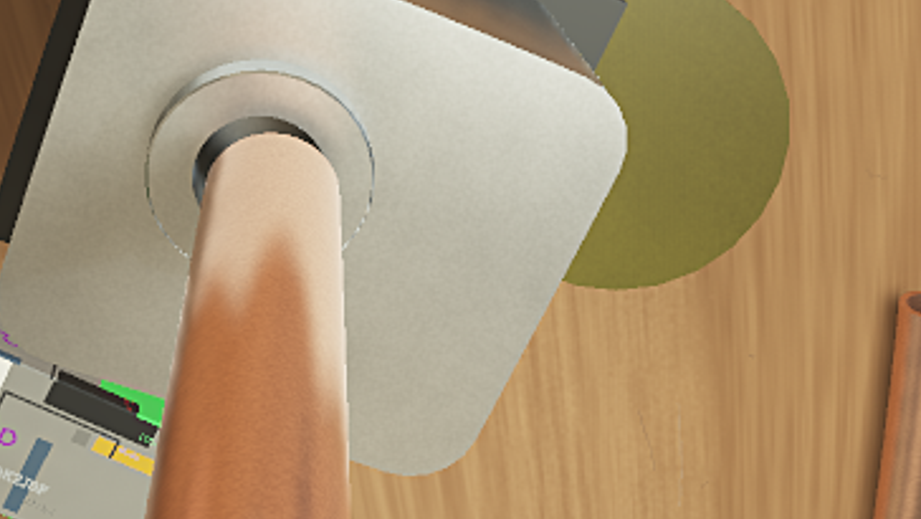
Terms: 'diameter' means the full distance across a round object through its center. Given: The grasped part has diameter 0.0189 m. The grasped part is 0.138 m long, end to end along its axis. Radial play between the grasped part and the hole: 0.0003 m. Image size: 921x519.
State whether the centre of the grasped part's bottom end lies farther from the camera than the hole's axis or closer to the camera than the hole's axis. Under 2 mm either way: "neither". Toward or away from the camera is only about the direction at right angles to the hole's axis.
neither

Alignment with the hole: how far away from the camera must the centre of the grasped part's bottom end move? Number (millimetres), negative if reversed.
+0.1

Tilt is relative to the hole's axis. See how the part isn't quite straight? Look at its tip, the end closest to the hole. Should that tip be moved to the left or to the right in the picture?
Left

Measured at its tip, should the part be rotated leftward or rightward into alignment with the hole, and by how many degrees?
Leftward, 2°

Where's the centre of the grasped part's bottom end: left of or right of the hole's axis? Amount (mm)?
1.6 mm right

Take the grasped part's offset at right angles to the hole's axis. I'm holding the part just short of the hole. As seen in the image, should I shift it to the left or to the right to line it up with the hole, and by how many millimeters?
To the left, 1.6 mm

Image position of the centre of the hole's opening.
(260,179)

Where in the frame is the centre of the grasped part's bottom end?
(271,196)

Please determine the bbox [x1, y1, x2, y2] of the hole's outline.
[192, 116, 328, 241]

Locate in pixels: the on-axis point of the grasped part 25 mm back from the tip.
(266,269)

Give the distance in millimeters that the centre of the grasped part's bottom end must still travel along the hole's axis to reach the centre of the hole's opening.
7.0 mm

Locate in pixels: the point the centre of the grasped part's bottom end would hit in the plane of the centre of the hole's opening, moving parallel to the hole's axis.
(271,178)

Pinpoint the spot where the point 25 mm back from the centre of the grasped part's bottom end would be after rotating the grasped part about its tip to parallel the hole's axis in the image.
(273,269)
